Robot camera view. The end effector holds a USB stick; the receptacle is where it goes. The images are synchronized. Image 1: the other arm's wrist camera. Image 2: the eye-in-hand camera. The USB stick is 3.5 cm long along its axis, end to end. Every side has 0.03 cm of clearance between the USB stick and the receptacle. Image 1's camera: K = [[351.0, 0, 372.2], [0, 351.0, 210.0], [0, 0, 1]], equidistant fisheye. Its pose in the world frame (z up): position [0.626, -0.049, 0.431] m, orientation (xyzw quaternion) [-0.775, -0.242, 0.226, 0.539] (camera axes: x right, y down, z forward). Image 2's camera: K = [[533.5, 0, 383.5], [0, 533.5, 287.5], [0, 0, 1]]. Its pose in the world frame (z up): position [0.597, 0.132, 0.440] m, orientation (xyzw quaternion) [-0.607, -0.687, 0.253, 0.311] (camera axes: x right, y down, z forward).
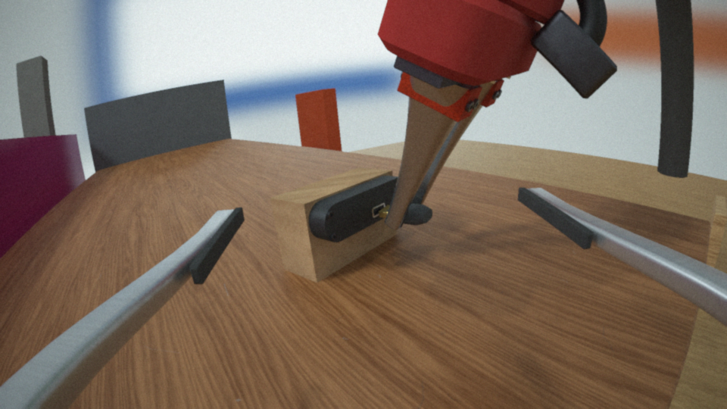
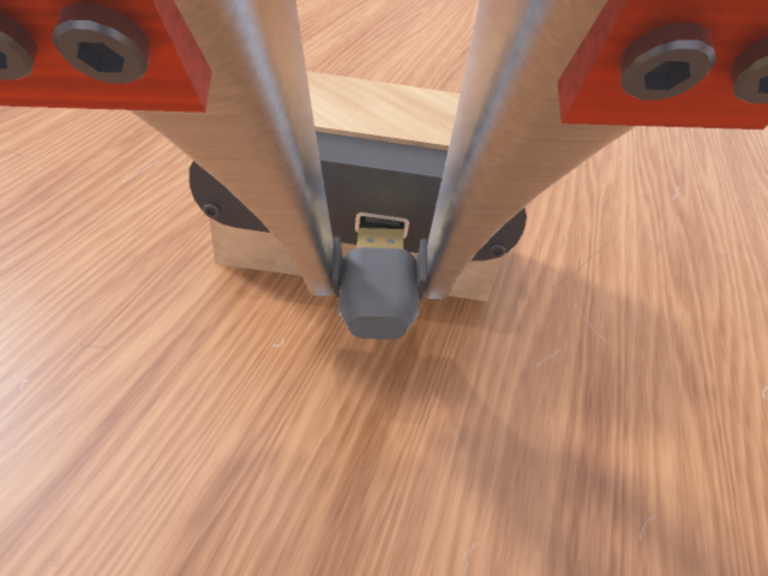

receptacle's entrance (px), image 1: x=378, y=210
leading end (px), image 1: x=383, y=211
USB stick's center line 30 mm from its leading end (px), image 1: x=421, y=215
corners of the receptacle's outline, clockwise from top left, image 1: x=373, y=209, x=383, y=204, x=384, y=210, x=373, y=216
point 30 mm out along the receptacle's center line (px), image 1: x=414, y=216
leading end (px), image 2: x=380, y=235
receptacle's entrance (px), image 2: x=381, y=225
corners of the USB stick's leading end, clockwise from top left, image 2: x=358, y=227, x=403, y=228, x=402, y=242, x=358, y=241
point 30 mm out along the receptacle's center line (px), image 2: x=372, y=301
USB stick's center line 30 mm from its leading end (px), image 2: x=378, y=312
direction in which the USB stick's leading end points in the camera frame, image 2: [0.01, -0.66, 0.75]
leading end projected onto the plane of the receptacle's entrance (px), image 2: x=381, y=226
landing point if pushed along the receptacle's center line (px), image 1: x=378, y=210
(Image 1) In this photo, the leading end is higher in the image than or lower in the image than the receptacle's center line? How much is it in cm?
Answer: 0.0 cm
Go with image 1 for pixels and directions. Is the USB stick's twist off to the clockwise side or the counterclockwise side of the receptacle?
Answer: counterclockwise
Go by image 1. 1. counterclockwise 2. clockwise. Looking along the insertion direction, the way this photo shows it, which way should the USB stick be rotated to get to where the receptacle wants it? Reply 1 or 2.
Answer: 2
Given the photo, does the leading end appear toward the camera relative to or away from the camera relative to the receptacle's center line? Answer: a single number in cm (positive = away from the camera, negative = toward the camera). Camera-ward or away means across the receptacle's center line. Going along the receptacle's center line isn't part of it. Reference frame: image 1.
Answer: 0.0
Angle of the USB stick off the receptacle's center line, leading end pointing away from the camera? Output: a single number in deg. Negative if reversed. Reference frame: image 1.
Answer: -2.3
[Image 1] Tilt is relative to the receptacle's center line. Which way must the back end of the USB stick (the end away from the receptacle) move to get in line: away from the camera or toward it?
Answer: Toward it
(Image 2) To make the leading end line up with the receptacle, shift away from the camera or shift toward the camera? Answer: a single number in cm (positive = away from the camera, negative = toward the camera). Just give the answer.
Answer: 0.0
